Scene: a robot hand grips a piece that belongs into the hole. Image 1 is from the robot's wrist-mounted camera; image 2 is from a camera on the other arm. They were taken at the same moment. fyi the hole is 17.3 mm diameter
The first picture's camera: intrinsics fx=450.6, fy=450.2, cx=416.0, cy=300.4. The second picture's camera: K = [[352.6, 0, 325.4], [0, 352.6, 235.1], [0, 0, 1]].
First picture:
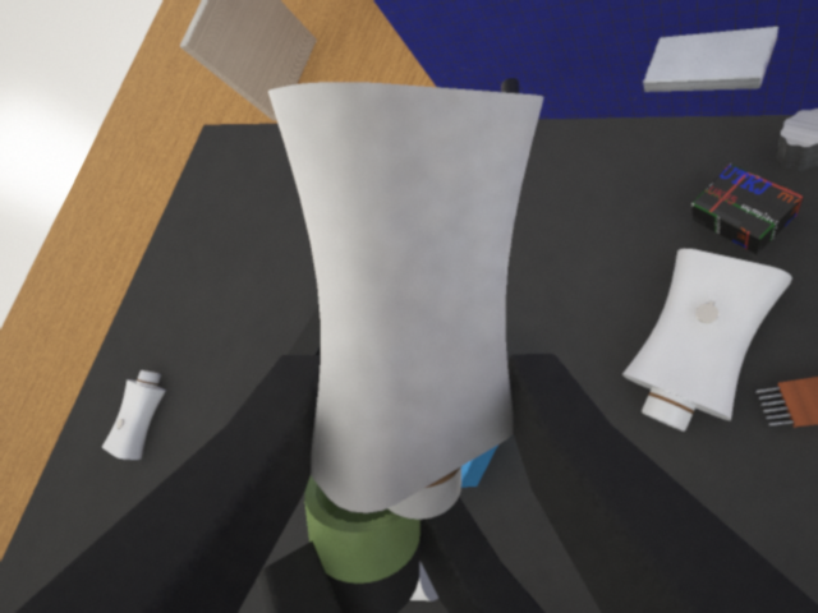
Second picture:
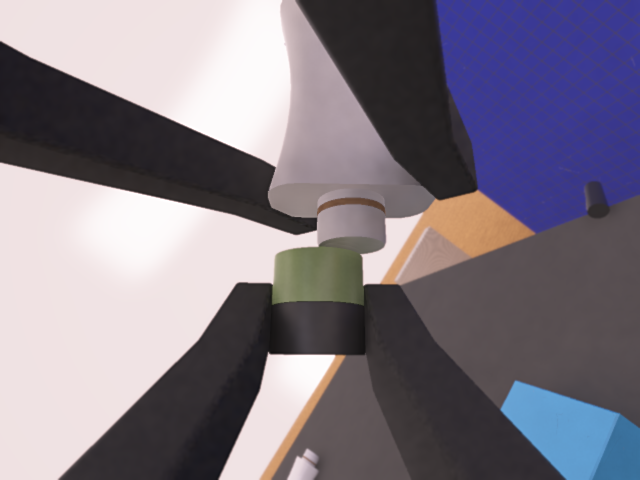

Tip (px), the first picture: [418, 487]
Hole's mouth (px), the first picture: [362, 485]
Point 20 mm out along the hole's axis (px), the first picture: [358, 400]
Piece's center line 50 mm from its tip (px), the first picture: [417, 240]
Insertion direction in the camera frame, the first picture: [0.00, 0.94, 0.34]
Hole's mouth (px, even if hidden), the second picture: [318, 258]
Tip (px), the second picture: [351, 246]
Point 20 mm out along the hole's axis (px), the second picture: [319, 189]
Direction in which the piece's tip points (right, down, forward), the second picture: [-0.01, 0.95, -0.31]
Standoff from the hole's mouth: 1.1 mm
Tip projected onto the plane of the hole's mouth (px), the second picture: [351, 250]
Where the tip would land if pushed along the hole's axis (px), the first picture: [418, 491]
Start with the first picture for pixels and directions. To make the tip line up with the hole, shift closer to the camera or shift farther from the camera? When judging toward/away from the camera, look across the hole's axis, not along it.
Farther
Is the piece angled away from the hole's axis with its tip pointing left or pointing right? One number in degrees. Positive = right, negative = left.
0
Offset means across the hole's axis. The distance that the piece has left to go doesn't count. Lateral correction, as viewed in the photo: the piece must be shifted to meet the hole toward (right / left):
Left
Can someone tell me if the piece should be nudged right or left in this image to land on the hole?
It should be nudged left.
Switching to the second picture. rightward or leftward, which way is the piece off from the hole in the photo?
rightward
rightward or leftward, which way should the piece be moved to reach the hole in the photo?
leftward
